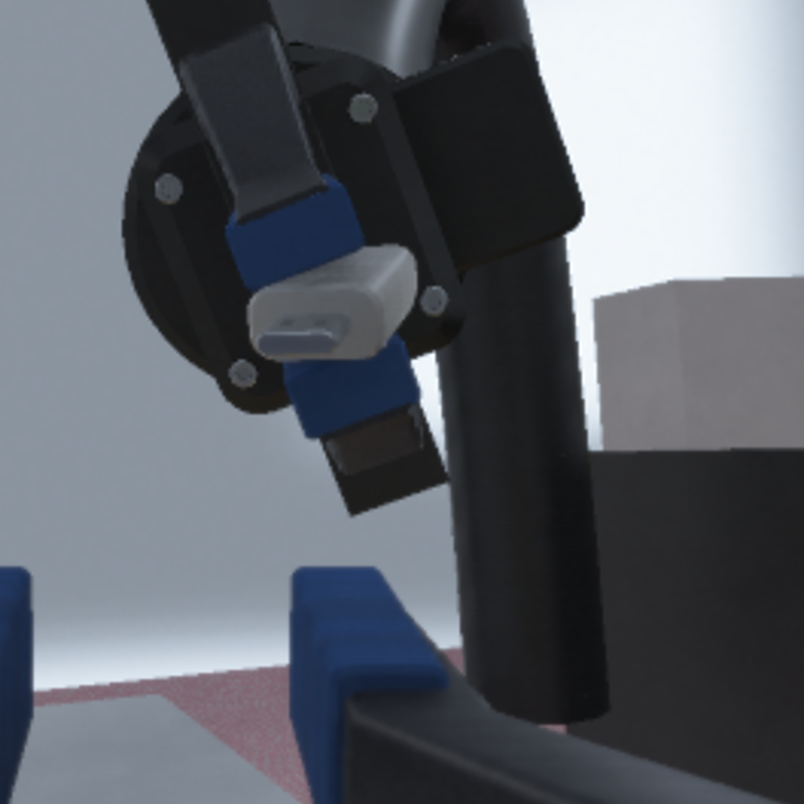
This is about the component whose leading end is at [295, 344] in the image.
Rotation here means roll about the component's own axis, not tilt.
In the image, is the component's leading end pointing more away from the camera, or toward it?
toward

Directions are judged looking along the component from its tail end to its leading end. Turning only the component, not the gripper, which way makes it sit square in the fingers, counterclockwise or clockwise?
clockwise
